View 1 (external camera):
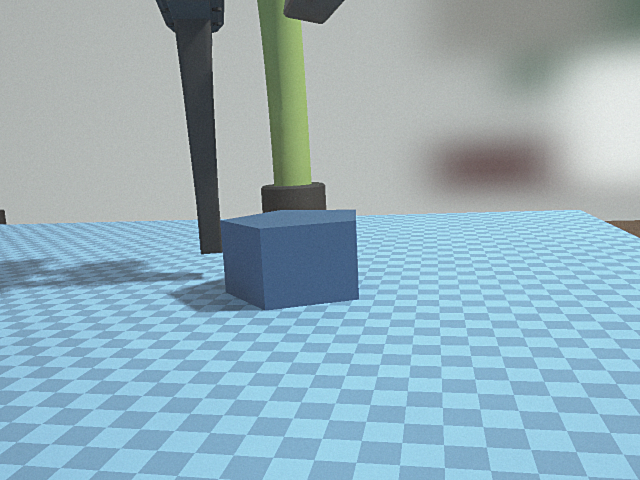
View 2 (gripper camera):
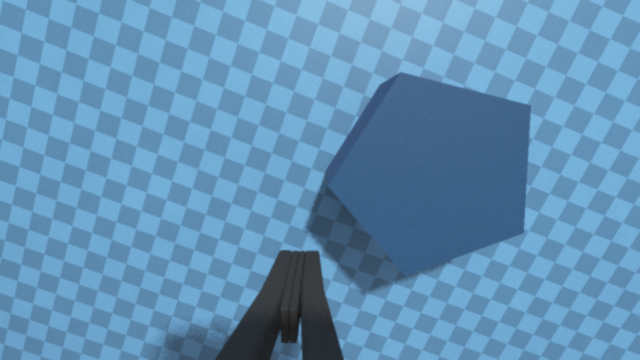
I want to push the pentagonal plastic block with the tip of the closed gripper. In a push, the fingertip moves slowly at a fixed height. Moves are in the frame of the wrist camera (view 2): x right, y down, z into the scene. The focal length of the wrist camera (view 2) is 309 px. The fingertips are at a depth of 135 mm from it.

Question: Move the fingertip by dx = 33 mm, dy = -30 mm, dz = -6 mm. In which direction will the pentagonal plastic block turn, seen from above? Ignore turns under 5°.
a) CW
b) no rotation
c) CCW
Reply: b
